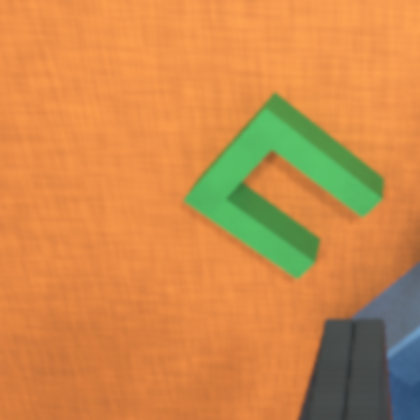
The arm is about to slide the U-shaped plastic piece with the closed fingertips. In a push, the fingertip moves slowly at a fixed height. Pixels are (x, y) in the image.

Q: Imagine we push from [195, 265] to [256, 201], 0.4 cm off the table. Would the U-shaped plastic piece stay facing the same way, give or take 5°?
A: Yes.
